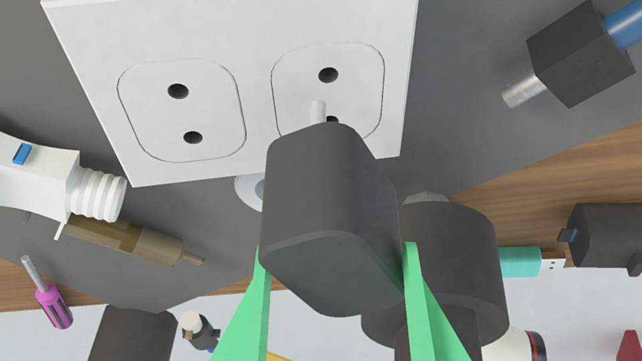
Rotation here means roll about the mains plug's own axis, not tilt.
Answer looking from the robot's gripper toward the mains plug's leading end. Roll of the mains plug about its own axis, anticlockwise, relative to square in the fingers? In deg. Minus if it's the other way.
25
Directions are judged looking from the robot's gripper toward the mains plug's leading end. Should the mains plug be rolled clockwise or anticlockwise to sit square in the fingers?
clockwise
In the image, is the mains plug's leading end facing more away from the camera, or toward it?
away
